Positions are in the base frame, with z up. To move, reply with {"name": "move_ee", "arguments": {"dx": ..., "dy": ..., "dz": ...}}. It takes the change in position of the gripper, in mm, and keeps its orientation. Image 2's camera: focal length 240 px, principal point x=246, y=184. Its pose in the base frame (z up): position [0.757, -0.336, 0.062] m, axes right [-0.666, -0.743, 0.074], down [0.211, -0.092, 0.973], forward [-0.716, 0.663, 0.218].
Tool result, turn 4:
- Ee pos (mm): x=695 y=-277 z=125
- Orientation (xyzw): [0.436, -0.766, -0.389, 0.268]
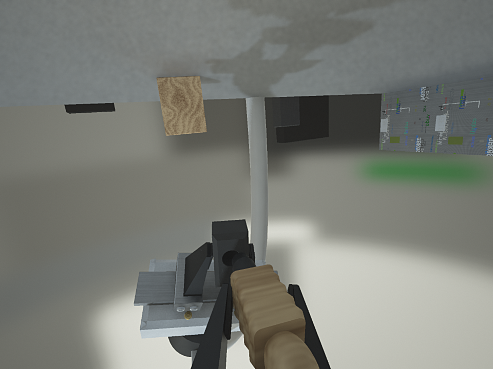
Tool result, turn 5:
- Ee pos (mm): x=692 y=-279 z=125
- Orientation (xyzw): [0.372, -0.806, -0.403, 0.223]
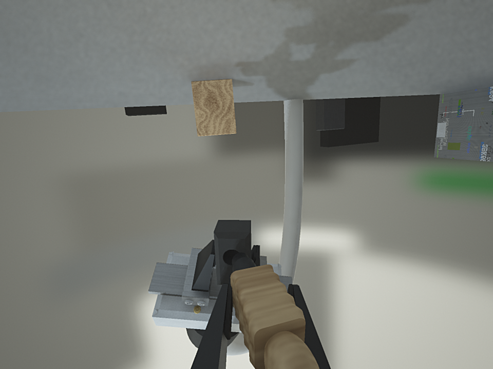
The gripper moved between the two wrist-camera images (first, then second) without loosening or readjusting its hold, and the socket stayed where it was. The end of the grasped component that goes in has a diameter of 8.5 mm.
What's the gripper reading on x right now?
692
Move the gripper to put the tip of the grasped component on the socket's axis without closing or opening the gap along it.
{"name": "move_ee", "arguments": {"dx": 3, "dy": 3, "dz": 0}}
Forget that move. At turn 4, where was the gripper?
x=695 y=-277 z=125
